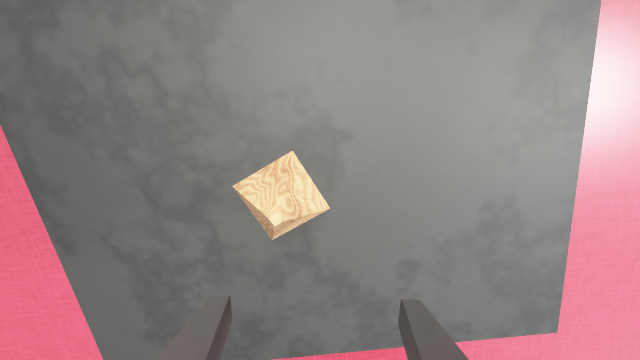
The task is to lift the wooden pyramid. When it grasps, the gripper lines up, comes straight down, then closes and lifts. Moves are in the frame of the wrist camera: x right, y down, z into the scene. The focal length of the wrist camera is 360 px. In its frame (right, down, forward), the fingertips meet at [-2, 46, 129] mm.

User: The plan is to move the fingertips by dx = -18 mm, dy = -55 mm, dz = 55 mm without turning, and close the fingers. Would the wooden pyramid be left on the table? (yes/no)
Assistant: yes

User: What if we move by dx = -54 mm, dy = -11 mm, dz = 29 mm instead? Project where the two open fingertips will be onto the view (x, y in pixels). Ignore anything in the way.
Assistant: [125, 258] and [262, 260]

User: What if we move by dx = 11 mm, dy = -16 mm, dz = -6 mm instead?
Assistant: [259, 266] and [435, 270]

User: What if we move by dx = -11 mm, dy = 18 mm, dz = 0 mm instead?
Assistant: [199, 356] and [367, 359]

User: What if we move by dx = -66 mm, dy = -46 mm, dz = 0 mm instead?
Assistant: [46, 179] and [215, 182]

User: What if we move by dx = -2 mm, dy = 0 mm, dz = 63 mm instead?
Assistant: [257, 265] and [370, 267]

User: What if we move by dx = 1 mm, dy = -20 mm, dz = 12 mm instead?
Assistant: [240, 246] and [394, 249]

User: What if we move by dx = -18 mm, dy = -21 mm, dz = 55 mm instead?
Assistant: [221, 227] and [339, 230]
